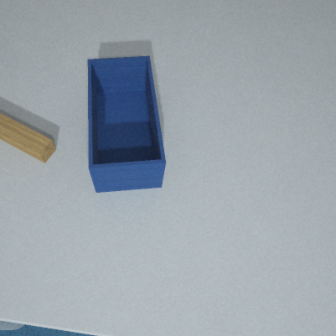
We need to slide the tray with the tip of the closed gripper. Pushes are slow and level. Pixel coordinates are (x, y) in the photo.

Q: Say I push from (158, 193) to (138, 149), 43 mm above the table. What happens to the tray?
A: It slides along with almost no turn.
